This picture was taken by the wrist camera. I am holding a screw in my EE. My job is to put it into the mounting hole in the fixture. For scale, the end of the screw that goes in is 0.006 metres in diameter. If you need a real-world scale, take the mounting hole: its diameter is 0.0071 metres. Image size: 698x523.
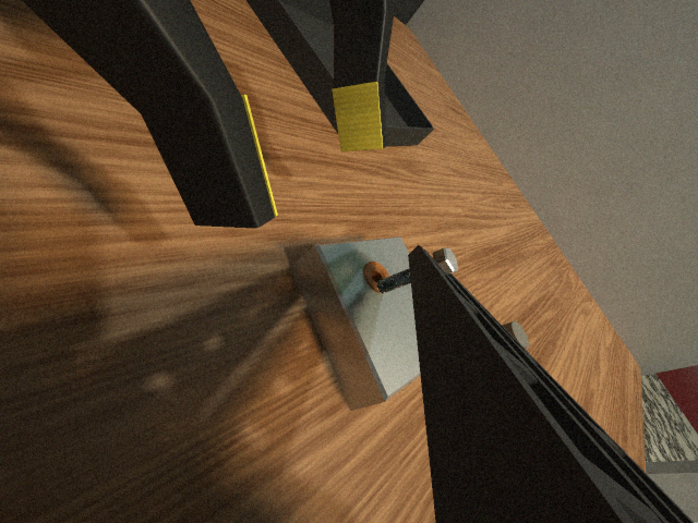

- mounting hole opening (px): (378, 276)
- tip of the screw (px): (380, 287)
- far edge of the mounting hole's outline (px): (382, 273)
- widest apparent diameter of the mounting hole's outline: 15 px
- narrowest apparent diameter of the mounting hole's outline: 9 px
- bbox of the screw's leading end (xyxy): [376, 280, 384, 293]
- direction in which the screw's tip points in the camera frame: [-0.74, 0.36, 0.57]
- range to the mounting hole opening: 14.4 cm
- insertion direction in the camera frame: [-0.61, 0.47, 0.64]
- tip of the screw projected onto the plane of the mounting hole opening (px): (373, 291)
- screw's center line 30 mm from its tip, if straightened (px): (435, 253)
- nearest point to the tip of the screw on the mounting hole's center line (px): (385, 271)
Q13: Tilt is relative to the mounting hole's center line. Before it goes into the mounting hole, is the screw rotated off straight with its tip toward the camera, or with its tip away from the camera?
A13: It's rotated with its tip toward the camera.
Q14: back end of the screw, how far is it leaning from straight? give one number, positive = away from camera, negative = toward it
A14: +6°
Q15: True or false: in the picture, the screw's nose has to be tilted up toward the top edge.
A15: False
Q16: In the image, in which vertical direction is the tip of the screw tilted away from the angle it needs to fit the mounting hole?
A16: Up
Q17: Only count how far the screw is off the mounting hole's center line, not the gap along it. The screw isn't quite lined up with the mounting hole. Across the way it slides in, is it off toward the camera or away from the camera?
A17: toward
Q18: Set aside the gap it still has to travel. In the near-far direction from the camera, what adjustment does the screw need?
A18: Move it farther from the camera.
